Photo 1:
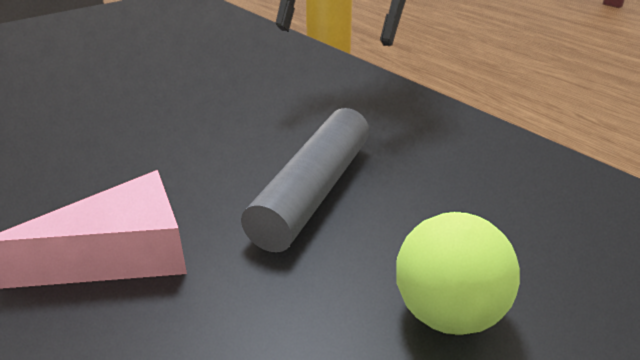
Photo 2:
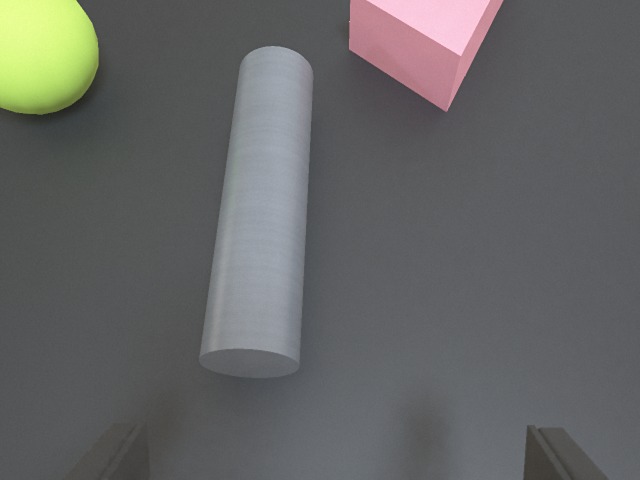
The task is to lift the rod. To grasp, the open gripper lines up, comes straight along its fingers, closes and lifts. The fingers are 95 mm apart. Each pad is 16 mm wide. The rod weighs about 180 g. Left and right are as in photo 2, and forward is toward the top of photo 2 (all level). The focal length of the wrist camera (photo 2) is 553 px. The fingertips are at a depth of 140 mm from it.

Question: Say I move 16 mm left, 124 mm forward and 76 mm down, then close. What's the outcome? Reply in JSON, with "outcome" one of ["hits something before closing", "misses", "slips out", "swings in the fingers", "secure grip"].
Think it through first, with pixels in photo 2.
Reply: Open fingertips: (201, 204) and (397, 203)
Their height above the table: 12 mm
Way in: clear.
The fingers overlap it by 42 mm from their tips.
Width at the pads: 39 mm
Once gripped, the pads press on it head-on.
Weight: about 180 g
Center of mass: (265, 198)
The pads can hold that.
Answer: {"outcome": "secure grip"}

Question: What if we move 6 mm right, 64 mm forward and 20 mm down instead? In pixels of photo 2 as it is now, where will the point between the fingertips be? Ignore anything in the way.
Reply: (349, 260)

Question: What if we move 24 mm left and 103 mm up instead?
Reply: (76, 275)
